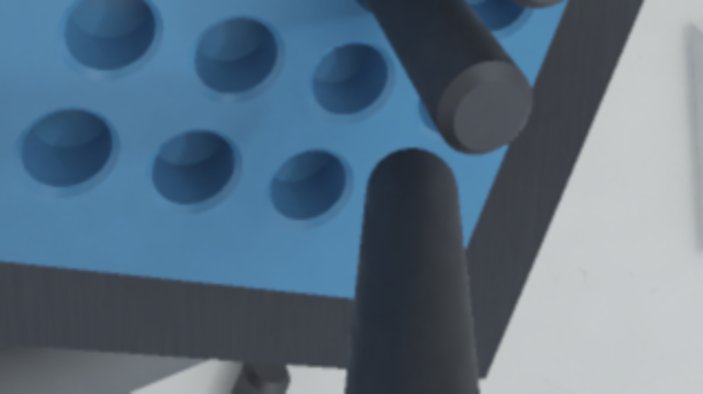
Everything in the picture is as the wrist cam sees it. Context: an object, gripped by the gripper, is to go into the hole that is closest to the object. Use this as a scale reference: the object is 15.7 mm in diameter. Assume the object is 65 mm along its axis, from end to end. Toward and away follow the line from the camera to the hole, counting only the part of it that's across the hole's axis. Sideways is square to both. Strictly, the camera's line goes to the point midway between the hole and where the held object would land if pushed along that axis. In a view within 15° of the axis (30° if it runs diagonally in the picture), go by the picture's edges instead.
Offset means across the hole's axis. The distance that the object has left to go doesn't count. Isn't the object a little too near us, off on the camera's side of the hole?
No
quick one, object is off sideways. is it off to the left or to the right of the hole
to the right
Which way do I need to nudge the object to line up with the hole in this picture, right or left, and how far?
Left, 2.1 mm
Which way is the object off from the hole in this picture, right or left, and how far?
Right, 2.1 mm
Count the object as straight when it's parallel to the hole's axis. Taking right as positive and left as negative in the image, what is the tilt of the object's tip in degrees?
12°
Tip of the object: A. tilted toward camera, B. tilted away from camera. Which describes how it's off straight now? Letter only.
B
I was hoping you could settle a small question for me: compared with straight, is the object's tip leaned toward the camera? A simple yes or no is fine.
No
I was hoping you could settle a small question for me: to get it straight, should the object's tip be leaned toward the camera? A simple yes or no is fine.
Yes
